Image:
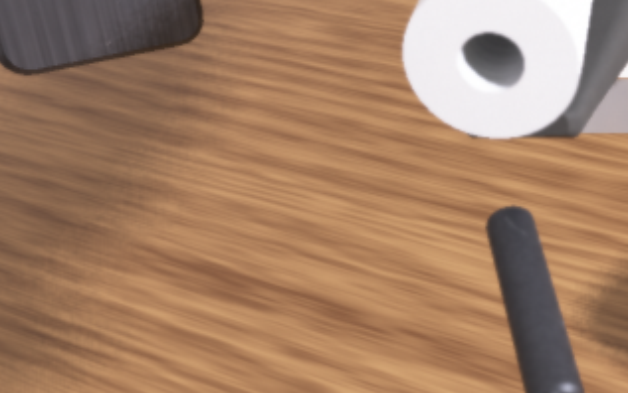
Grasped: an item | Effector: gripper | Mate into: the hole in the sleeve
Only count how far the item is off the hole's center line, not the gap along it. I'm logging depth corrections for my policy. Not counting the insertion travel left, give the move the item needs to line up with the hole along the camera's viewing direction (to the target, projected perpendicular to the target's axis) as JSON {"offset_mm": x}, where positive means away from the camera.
{"offset_mm": -22}
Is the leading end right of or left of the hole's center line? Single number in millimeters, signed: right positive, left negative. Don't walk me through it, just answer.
7
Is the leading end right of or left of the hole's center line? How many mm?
7 mm right
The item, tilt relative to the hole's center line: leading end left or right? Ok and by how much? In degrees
16° left
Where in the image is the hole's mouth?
(491, 62)
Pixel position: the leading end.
(509, 222)
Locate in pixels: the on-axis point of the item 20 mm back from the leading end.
(536, 325)
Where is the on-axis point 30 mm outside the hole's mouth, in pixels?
(451, 199)
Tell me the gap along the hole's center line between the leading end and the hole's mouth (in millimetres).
2
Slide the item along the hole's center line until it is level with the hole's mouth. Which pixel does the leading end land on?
(510, 215)
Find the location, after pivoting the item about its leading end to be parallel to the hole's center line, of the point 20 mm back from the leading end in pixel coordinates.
(488, 319)
